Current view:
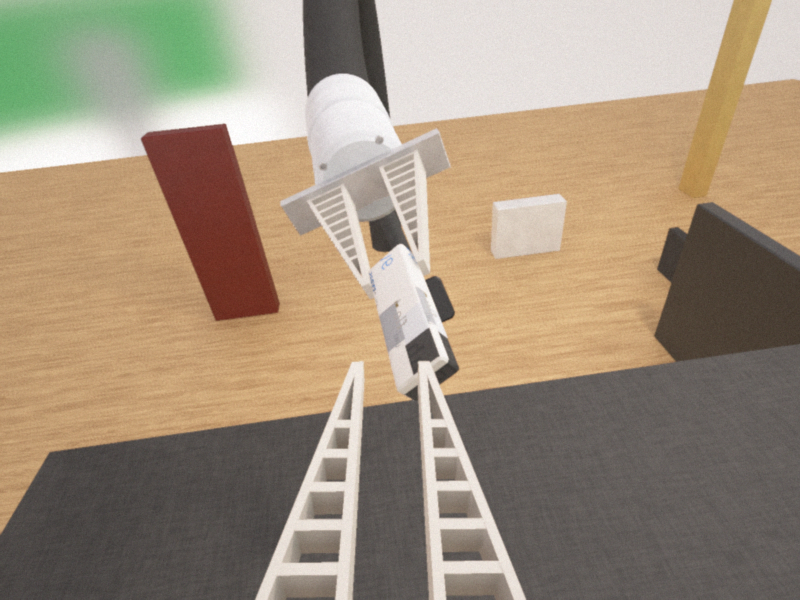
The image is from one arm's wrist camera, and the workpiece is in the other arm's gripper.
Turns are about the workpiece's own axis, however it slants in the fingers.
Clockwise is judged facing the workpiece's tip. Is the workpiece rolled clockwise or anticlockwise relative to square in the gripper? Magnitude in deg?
21° anticlockwise
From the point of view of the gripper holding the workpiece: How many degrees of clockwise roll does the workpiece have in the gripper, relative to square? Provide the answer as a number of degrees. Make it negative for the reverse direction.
21
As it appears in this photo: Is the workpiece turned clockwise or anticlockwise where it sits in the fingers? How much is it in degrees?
21° anticlockwise
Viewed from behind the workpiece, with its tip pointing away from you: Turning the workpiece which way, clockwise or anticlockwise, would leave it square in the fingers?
anticlockwise
